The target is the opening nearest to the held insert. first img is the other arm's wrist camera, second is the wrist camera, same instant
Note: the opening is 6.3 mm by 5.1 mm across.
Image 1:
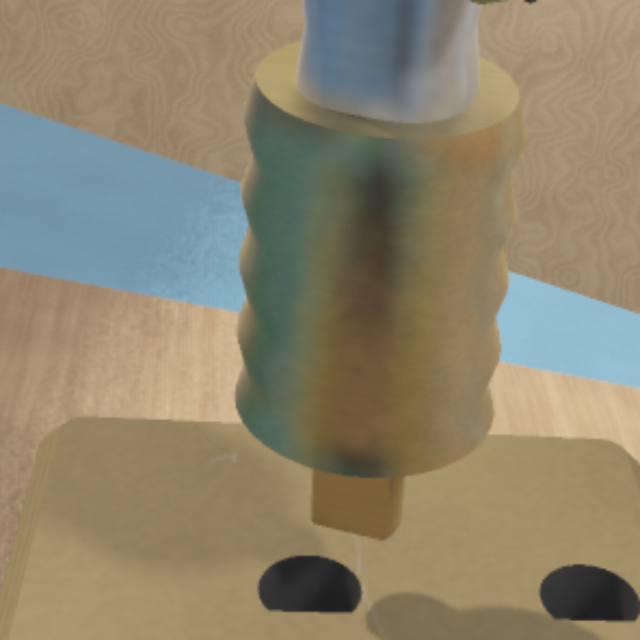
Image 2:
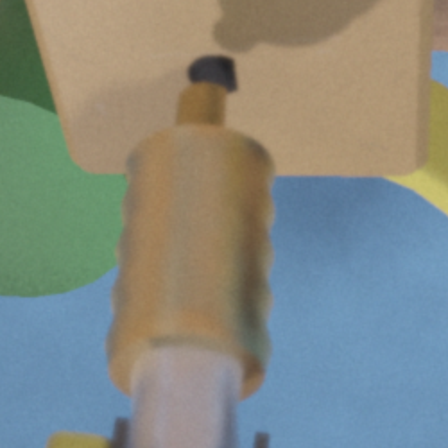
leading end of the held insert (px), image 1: (355, 516)
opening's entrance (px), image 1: (310, 589)
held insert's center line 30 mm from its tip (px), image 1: (390, 52)
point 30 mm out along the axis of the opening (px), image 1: (353, 136)
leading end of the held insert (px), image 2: (205, 99)
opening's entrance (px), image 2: (217, 74)
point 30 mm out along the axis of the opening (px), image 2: (185, 344)
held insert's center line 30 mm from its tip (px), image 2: (185, 393)
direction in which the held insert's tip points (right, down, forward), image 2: [0.02, -0.72, 0.69]
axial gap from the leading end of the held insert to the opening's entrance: 5.2 mm
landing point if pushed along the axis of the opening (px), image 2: (210, 59)
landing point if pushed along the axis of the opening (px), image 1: (348, 585)
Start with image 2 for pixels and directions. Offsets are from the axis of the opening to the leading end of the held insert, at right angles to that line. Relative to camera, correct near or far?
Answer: Far
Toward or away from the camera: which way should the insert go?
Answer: Away from the camera
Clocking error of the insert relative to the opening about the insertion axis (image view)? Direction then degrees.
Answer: CW 19.0 deg
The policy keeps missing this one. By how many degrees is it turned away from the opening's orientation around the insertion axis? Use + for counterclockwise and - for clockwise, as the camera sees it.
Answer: -19.0°
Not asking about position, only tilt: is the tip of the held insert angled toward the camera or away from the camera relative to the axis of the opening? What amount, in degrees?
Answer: toward, 1.3°
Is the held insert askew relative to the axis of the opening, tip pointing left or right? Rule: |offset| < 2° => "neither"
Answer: left
